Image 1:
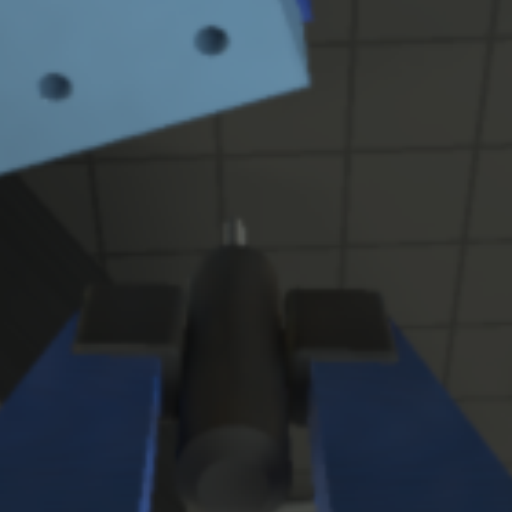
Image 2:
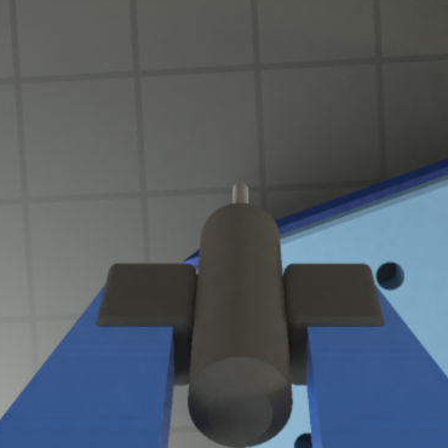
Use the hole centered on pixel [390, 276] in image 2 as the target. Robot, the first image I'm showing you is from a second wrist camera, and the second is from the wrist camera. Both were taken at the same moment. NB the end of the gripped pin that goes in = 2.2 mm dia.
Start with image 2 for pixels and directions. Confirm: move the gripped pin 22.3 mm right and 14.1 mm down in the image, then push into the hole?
Not yet. Swing the gripped pin's back end 2° left and 20° up in the image, pivoting on its tip. Then make that move, and push it straight in.
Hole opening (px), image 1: (54, 88)
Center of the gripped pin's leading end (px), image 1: (233, 217)
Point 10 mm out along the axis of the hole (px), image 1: (49, 138)
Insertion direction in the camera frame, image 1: [-0.03, -0.70, 0.71]
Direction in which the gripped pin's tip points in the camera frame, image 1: [0.00, -0.41, 0.91]
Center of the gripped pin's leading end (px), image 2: (240, 182)
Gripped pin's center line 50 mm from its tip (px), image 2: (240, 346)
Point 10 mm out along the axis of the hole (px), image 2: (396, 281)
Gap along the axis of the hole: 8.0 mm
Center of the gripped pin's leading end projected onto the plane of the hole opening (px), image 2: (242, 182)
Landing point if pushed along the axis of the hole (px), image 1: (231, 177)

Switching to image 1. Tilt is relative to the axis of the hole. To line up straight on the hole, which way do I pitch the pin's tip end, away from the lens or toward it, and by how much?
Toward the lens, 20°

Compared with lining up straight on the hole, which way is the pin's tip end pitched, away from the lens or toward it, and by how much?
Away from the lens, 20°
